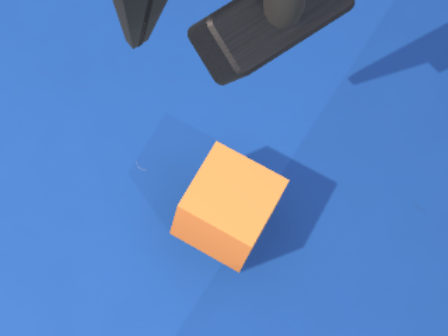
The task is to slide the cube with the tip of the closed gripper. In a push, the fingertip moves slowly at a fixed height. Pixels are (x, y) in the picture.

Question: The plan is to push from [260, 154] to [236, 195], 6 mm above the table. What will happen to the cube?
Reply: It slides along with almost no turn.
